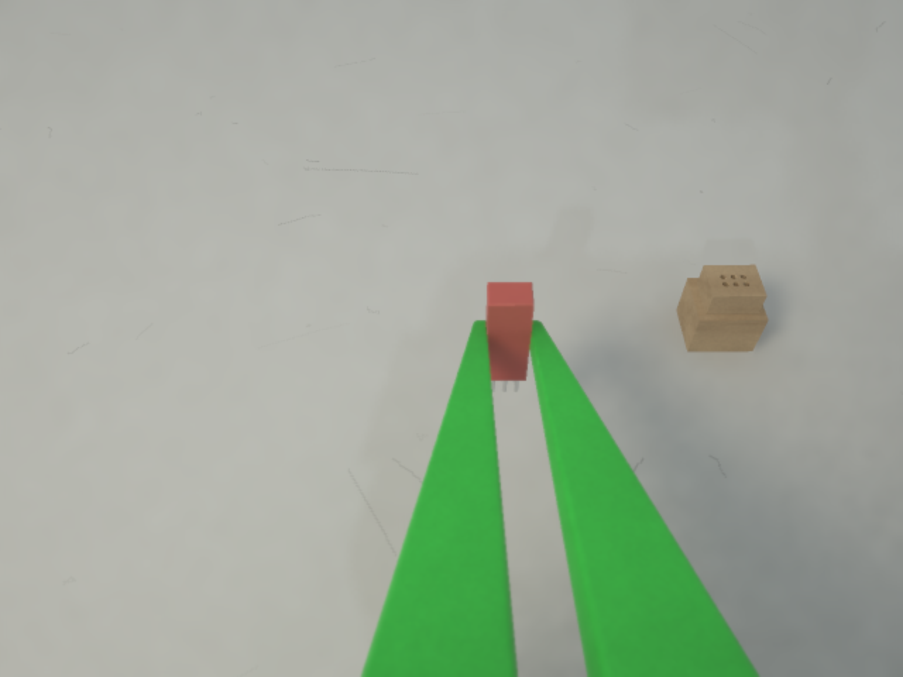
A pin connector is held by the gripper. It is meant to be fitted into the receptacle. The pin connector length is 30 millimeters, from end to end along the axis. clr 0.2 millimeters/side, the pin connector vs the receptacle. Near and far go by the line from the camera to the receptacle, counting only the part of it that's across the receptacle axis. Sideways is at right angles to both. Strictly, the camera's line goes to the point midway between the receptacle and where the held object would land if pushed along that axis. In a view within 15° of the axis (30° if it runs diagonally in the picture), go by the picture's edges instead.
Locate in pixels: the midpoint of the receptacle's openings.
(734, 280)
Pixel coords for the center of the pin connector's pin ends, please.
(503, 385)
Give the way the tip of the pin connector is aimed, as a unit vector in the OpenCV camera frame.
[0.01, 0.63, 0.77]
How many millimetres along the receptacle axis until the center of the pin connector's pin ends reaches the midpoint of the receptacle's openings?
1.3 mm
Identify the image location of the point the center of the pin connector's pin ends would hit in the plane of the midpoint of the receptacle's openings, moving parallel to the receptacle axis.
(503, 389)
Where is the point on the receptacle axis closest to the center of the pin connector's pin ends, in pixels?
(736, 276)
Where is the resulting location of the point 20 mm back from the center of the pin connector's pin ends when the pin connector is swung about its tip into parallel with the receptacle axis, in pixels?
(509, 327)
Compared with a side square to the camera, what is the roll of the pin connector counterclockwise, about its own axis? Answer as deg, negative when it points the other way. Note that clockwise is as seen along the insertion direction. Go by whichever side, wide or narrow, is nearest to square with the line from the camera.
+5.8
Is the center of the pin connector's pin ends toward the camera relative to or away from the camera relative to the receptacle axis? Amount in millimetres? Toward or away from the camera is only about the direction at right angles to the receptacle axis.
Toward, 51.0 mm
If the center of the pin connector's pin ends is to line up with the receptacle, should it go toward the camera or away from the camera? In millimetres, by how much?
Away, 51.0 mm
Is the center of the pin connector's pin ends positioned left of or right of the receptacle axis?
Left
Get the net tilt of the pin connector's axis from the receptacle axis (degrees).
0.9°
